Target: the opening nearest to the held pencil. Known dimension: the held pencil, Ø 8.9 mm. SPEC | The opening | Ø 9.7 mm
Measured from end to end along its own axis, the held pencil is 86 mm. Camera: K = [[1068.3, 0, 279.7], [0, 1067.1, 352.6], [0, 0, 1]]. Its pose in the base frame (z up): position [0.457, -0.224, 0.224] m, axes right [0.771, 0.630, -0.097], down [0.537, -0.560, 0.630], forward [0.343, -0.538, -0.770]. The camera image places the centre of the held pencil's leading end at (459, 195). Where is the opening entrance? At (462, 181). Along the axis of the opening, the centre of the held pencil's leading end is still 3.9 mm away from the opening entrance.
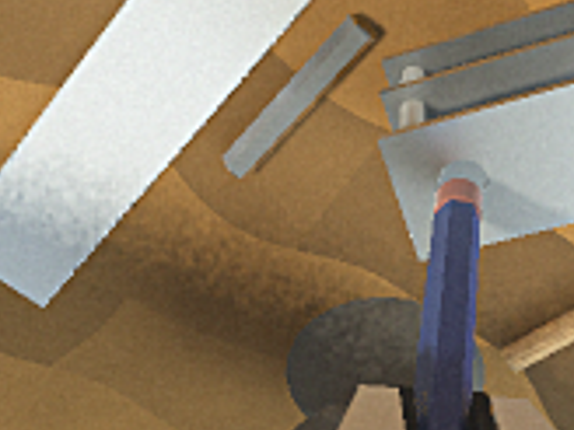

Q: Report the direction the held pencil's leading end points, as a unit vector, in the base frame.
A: [0.06, 0.04, -1.00]
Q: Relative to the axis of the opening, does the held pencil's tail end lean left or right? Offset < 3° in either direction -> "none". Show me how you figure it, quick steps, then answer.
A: Leading end at (459, 195)
50 mm back along its center line: (445, 355)
If it were straight, that would be at (469, 359)
The difference has a component of 23.2 px left
At about 6.44 px/mm, that's 23.2 / 6.44 = 3.6 mm
Its tail end leans asin(3.6 / 50) = 4° that way, so its leading end points right
So: Left
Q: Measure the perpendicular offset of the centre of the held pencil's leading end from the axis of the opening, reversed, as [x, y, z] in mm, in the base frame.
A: [0.0, 1.1, 0.0]
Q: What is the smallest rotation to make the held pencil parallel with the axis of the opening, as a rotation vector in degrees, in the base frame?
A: [-2, 4, 0]
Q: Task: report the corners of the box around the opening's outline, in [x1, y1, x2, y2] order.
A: [437, 159, 487, 203]
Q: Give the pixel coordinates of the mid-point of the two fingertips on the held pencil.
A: (437, 417)
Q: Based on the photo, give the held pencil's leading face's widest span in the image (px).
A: 36
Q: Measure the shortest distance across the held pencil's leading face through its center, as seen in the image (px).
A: 31
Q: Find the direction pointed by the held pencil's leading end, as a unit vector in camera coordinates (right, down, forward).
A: [0.17, -0.62, 0.77]
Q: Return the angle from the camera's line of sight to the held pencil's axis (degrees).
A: 30
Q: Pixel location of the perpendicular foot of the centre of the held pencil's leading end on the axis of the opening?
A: (463, 192)
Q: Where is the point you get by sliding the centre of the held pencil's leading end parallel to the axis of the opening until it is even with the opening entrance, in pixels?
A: (458, 185)
